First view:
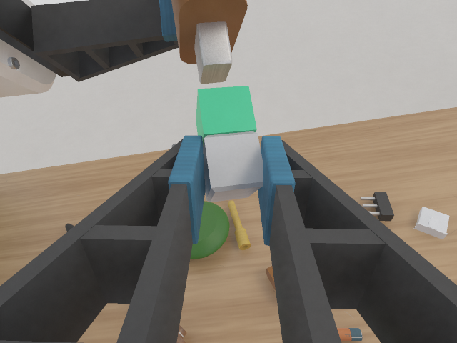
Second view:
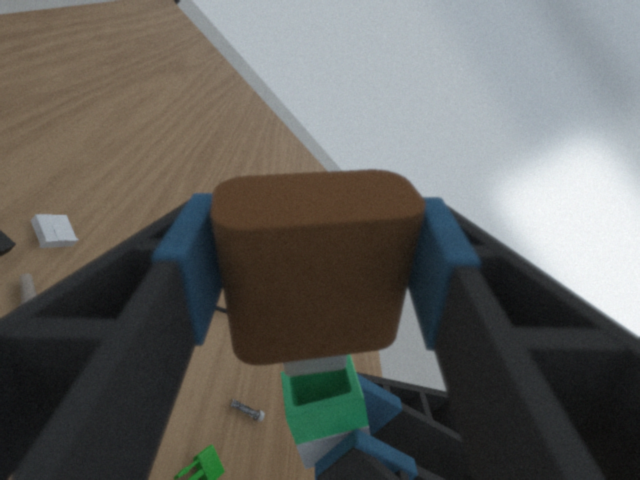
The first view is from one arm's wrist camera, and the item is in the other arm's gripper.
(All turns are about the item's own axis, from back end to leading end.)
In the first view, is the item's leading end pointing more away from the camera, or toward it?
toward
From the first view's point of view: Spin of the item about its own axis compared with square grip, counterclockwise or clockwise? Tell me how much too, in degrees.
clockwise, 10.8°
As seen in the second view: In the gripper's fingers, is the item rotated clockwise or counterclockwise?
counterclockwise
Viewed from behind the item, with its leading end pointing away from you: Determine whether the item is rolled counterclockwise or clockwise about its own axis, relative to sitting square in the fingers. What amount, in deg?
counterclockwise, 10.8°
